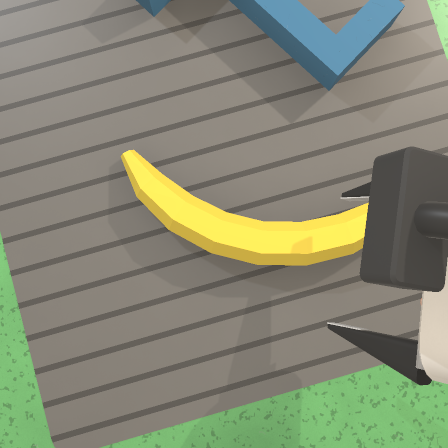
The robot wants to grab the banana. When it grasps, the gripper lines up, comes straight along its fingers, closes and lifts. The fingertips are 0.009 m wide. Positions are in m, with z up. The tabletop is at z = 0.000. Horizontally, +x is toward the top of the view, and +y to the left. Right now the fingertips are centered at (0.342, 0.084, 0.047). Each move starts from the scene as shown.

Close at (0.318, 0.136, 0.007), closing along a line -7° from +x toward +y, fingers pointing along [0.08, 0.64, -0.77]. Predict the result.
A finger hits the banana on the way in.

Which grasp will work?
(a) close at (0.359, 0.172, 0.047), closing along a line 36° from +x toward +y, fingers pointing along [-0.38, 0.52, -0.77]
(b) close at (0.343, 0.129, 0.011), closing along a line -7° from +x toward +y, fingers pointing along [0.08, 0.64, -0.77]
(b)

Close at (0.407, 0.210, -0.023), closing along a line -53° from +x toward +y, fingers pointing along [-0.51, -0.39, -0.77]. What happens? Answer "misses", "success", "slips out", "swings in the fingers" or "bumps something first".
bumps something first

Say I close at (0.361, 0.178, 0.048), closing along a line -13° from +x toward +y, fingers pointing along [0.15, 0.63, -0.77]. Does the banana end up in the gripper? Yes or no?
No

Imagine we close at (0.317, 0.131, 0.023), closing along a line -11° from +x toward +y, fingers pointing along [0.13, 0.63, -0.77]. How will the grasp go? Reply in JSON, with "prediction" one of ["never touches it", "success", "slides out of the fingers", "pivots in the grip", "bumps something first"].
{"prediction": "bumps something first"}
